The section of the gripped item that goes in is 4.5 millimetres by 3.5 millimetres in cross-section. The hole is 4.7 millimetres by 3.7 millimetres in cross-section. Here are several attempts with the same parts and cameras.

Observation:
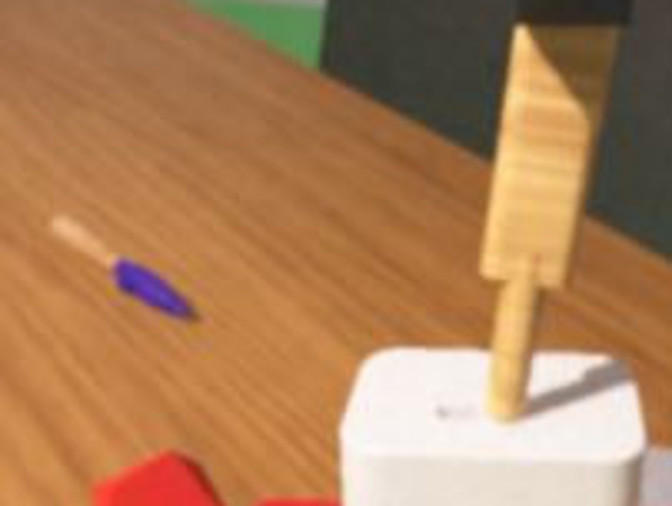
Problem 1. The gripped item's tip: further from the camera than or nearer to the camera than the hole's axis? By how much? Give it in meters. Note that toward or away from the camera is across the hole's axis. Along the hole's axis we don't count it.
0.0009 m nearer
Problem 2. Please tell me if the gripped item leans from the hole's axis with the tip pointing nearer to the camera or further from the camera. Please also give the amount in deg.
4° nearer
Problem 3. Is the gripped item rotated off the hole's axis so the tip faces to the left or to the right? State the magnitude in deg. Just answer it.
7° left
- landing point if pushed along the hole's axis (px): (503, 416)

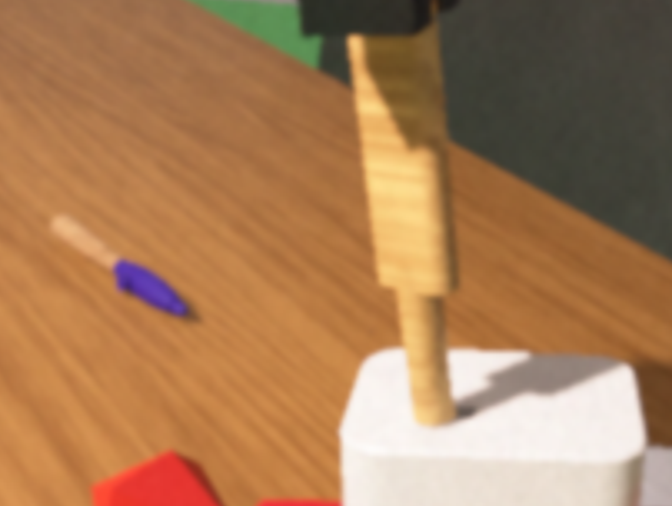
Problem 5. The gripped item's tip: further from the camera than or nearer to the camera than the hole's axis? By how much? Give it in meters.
0.0021 m nearer
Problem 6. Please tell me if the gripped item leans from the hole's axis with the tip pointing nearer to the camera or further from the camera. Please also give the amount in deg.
0°
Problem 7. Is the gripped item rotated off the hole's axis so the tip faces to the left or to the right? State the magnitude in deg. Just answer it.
5° right
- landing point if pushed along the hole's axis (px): (433, 420)

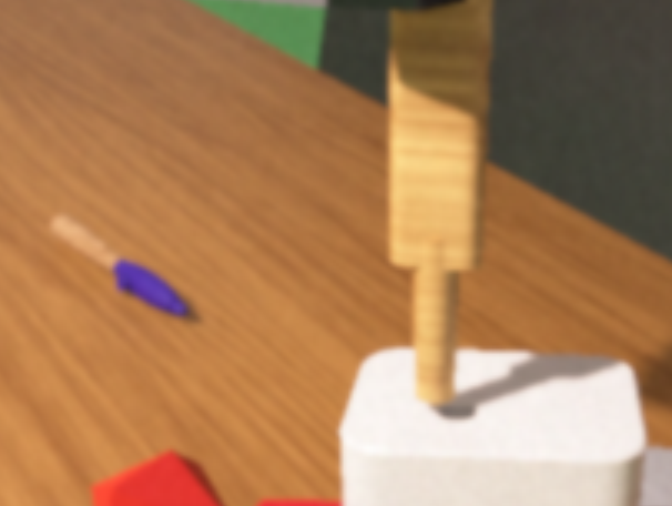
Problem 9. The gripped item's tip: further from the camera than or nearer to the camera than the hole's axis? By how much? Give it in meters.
0.0001 m further
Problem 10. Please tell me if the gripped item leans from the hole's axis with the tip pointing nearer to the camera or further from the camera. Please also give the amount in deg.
0°
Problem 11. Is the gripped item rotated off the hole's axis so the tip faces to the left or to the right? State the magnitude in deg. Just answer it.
1° left
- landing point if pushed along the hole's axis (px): (434, 410)

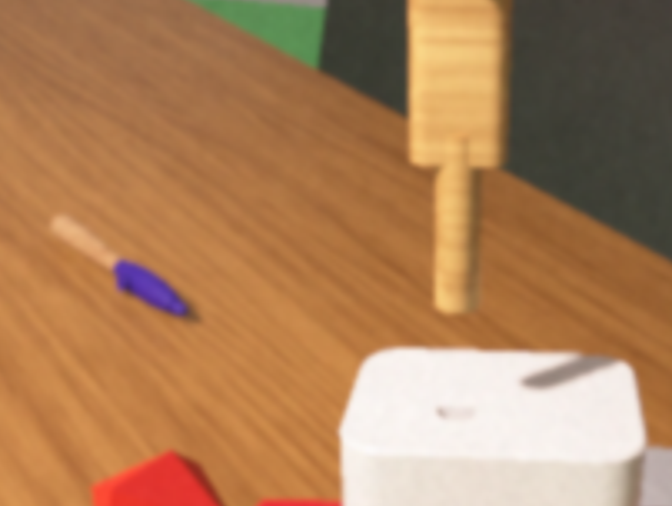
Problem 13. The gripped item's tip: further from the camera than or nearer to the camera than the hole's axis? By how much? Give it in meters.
0.0000 m
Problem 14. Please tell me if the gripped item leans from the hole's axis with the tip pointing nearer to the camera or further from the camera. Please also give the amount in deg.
0°
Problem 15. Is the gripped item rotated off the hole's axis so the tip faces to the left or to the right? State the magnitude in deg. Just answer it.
0°
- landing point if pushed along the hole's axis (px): (457, 411)
